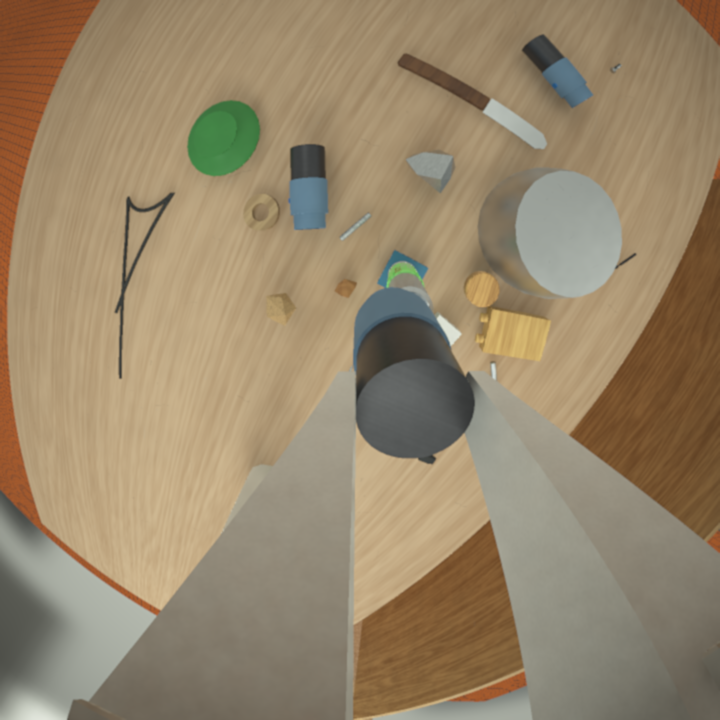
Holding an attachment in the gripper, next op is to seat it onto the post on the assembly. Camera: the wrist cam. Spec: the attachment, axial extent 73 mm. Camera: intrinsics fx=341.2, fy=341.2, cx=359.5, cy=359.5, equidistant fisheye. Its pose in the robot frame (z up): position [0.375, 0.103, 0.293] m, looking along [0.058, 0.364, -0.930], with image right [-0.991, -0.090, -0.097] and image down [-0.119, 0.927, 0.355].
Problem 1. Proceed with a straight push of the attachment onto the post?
Not yet. Tilt the attachment's rear end 5.5° left and 5.2° up in the image, pivoting on its leading end. Shift the attachment 8.4 mm right and 0.8 mm up in the image. Then slide it straight on.

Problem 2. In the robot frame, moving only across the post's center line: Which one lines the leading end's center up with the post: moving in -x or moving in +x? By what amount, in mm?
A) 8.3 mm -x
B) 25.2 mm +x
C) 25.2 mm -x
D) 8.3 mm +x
A

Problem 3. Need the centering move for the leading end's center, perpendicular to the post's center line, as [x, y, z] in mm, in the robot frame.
[-8.3, -1.6, 0.0]

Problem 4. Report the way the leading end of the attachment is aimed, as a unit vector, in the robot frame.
[0.10, -0.08, -0.99]

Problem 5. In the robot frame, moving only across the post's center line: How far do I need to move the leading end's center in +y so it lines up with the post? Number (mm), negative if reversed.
-1.6

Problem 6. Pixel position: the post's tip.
(410, 311)

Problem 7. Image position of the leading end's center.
(391, 317)

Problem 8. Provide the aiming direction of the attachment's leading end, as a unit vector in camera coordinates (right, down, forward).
[0.00, -0.44, 0.90]

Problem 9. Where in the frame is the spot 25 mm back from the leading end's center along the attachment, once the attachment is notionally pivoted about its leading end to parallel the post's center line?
(391, 333)

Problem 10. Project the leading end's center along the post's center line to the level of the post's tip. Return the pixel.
(392, 312)

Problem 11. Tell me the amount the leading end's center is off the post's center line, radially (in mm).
8.5

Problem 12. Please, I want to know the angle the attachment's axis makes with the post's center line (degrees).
7.6
